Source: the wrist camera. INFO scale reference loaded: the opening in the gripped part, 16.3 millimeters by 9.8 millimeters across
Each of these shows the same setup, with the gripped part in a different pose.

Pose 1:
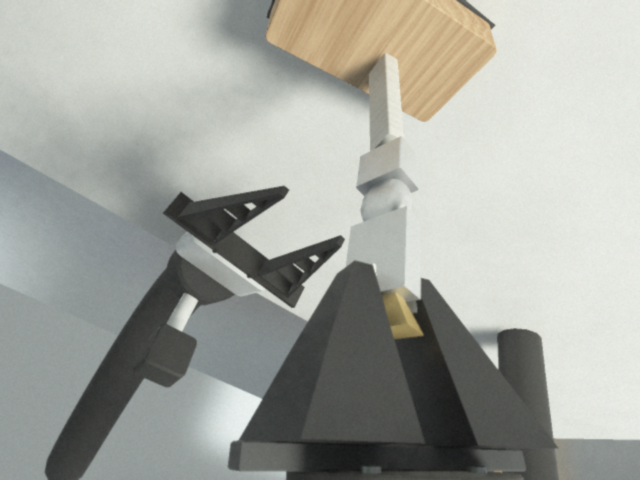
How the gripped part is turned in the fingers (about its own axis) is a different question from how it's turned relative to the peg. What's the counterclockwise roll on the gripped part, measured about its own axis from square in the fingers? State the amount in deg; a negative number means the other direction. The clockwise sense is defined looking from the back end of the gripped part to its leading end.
-21
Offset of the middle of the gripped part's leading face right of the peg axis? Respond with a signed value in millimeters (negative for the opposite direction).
0.9
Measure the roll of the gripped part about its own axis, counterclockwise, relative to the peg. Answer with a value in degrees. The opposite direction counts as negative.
-21
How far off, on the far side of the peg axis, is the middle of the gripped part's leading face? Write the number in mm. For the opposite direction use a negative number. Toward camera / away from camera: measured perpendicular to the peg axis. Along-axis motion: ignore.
-1.4
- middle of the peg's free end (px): (386, 147)
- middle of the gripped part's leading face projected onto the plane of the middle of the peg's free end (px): (388, 145)
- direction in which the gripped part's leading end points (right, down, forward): [0.15, -0.82, 0.56]

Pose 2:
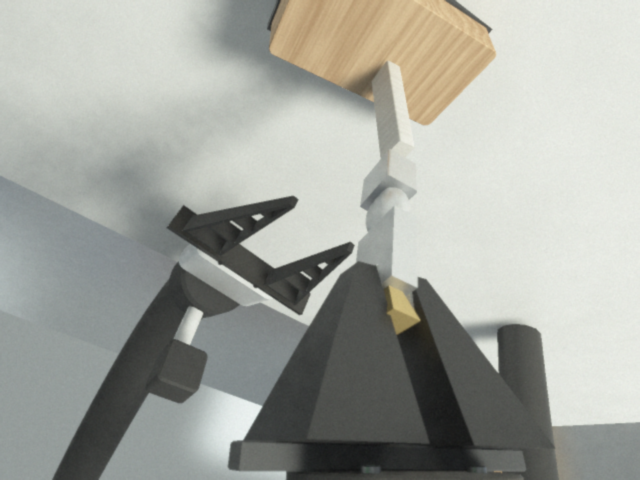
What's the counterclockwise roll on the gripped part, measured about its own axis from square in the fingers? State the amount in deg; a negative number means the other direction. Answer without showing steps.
0
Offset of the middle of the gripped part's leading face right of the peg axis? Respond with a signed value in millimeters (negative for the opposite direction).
-4.7
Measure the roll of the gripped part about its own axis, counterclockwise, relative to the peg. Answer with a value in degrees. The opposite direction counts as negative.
1
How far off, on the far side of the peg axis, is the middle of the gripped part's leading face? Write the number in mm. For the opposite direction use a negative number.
2.7
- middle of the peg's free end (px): (397, 154)
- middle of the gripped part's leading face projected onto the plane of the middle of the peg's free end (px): (387, 160)
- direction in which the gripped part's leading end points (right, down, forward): [0.16, -0.73, 0.66]

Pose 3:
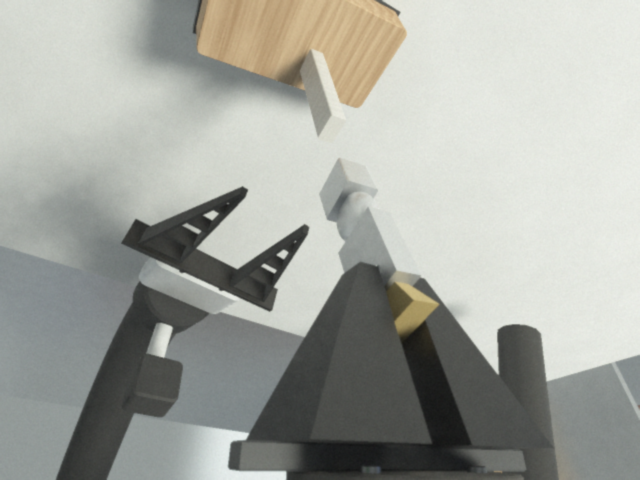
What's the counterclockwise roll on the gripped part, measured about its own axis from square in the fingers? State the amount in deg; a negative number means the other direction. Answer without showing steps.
2
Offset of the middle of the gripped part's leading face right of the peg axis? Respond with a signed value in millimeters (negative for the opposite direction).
-2.2
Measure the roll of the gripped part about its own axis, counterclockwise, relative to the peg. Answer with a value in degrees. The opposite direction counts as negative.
0
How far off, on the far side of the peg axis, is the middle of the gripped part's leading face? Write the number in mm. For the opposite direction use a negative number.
5.5
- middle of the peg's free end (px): (331, 129)
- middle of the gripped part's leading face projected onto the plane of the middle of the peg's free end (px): (330, 139)
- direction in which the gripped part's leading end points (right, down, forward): [-0.18, -0.67, 0.72]

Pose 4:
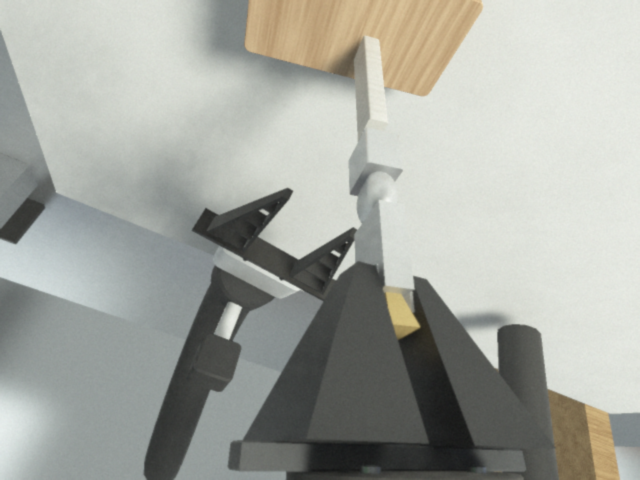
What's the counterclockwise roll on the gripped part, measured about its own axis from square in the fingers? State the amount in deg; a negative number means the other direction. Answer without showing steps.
12
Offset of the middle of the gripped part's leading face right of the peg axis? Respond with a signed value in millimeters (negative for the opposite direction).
-0.3
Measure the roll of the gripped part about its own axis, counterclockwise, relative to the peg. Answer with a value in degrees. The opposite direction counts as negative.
0
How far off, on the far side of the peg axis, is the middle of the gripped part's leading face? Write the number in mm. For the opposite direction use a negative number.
0.2
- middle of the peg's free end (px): (372, 133)
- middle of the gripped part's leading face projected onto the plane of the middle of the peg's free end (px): (371, 133)
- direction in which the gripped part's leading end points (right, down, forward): [0.02, -0.87, 0.50]

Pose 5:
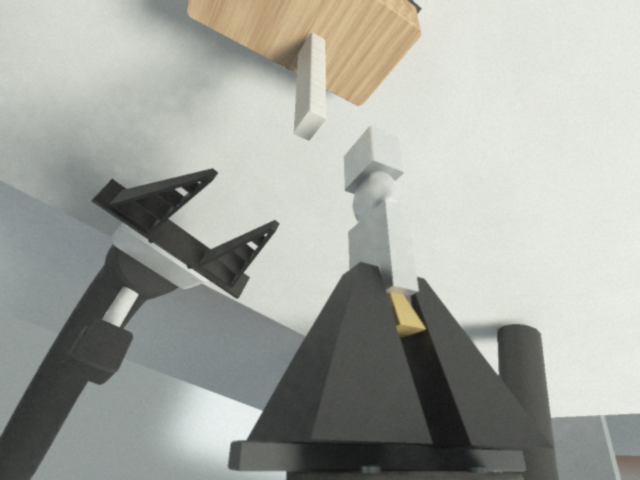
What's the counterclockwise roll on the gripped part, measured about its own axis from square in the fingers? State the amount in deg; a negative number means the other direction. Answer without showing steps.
0
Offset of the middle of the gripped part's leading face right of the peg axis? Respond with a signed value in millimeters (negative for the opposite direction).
26.8
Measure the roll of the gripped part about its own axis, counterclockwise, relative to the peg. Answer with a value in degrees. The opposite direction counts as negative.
4
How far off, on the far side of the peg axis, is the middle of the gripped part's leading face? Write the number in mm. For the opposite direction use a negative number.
2.0
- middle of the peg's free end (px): (309, 126)
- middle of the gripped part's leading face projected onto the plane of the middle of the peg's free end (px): (368, 127)
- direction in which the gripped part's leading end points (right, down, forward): [0.01, -0.87, 0.49]

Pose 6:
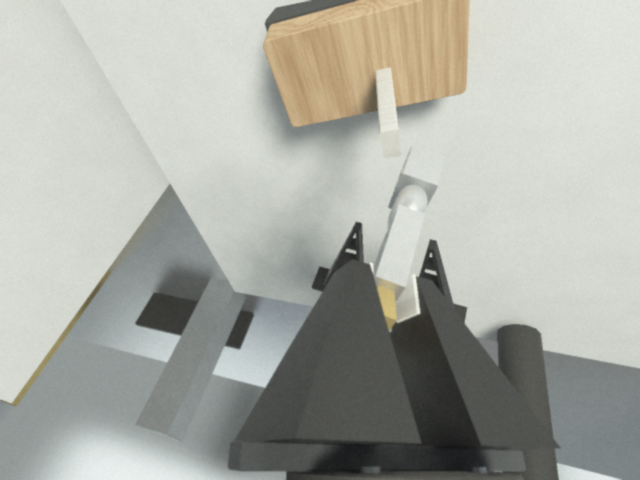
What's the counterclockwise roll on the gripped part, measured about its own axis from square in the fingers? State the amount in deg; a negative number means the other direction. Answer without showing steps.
22
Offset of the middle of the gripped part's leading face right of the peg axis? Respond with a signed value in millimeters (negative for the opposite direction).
11.6
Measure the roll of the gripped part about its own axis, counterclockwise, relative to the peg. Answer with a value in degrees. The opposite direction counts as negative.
-22
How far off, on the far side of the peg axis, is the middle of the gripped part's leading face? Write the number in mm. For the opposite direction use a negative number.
3.8
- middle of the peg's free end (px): (390, 144)
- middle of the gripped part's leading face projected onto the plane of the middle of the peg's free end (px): (416, 146)
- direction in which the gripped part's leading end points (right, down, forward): [0.35, -0.75, 0.57]

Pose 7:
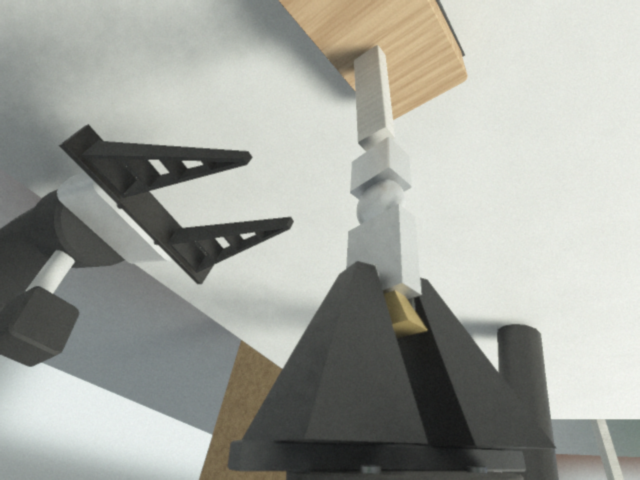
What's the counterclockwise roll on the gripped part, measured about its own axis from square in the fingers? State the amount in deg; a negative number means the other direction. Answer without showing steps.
-15
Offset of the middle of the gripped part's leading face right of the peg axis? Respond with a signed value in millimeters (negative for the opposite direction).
1.0
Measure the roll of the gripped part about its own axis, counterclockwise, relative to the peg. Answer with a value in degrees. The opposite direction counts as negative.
9
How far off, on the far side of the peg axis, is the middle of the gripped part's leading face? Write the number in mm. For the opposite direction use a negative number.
2.1
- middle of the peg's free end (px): (376, 140)
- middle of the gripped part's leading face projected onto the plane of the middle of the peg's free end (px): (378, 143)
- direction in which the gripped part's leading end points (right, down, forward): [0.09, -0.81, 0.58]

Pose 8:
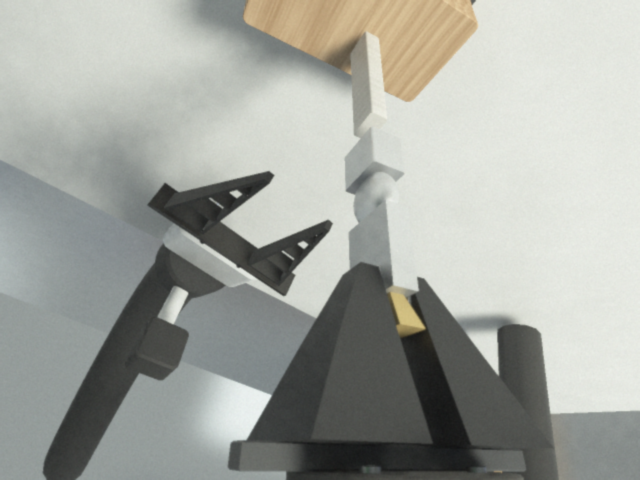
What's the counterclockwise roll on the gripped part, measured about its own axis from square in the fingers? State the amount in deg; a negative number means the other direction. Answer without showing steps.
0
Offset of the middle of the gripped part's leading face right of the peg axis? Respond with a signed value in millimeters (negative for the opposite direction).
0.0
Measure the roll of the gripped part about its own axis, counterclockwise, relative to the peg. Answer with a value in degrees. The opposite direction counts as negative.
0
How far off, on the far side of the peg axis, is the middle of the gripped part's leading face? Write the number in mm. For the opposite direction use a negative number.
0.0
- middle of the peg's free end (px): (370, 127)
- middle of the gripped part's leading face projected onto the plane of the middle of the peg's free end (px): (370, 127)
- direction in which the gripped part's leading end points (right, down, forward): [0.02, -0.87, 0.50]
